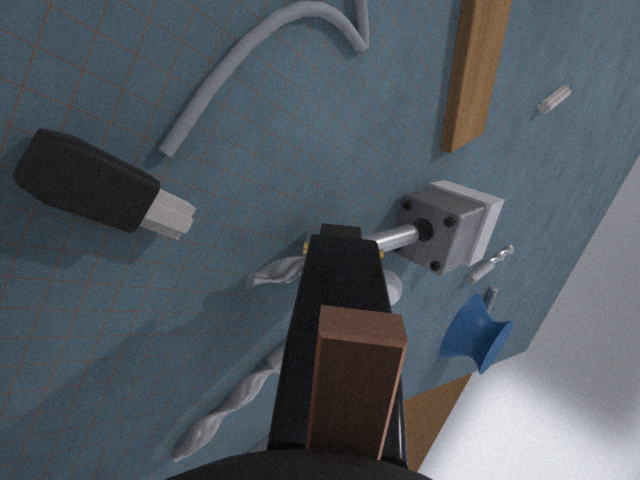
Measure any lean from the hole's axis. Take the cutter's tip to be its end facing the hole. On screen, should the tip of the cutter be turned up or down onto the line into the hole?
up
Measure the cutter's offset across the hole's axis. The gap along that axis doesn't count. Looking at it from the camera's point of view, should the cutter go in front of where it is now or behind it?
front
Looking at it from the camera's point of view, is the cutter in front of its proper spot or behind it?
behind
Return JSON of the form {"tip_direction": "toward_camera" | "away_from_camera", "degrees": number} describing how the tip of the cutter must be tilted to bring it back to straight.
{"tip_direction": "away_from_camera", "degrees": 3.1}
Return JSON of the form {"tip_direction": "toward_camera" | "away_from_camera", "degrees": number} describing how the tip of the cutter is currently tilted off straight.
{"tip_direction": "toward_camera", "degrees": 3.1}
